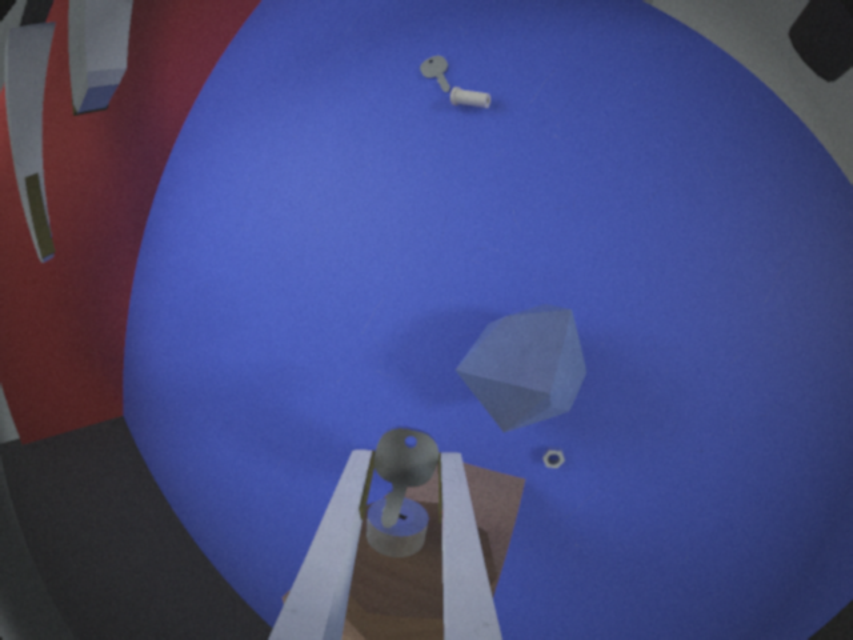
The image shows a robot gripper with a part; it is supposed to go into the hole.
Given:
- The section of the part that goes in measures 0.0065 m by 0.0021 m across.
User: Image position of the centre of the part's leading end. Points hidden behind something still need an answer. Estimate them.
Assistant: (386, 526)
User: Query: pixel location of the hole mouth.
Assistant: (398, 515)
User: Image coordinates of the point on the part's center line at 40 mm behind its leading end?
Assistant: (413, 430)
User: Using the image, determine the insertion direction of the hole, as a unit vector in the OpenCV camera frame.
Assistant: [-0.13, 0.98, 0.17]
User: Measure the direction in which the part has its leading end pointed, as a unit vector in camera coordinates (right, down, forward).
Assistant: [-0.27, 0.96, -0.02]
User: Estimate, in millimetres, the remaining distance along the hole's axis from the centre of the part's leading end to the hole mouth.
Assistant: 1.6 mm
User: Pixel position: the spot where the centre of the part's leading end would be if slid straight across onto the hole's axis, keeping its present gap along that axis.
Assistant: (398, 512)
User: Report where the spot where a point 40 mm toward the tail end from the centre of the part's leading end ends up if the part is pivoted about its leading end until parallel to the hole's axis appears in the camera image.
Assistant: (395, 436)
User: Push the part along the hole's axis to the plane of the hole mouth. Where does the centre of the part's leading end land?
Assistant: (385, 528)
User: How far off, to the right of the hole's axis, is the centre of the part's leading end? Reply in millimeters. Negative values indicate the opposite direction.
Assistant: -4.1
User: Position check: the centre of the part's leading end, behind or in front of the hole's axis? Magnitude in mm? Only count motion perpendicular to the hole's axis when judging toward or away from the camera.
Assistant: In front, 8.7 mm
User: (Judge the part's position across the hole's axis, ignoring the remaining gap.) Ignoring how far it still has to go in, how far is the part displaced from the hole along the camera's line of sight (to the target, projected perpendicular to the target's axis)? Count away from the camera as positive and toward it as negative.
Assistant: -8.7 mm
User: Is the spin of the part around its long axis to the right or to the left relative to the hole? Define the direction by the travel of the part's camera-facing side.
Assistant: Right
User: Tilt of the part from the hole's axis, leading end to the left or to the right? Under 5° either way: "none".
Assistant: Left
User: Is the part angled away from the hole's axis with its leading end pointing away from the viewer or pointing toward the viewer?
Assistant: Toward
